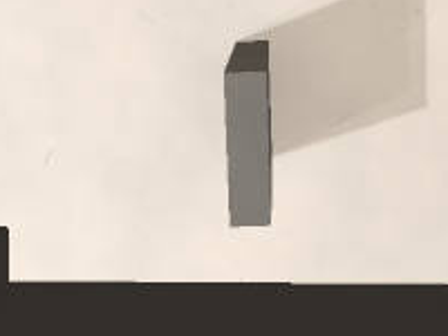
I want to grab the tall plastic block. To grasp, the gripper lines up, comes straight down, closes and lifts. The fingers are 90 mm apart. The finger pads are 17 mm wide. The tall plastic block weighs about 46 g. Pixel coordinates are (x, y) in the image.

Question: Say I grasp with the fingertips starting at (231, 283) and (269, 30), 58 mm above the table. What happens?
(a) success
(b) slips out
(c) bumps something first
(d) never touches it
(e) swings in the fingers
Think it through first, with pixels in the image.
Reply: Way in: clear.
The fingers overlap it by 17 mm from their tips.
Width at the pads: 52 mm
Once gripped, the pads press on it head-on.
Weight: about 46 g
Center of mass: (251, 121), 2 mm horizontally from the middle of where it's gripped
The pads can hold that.
Answer: a
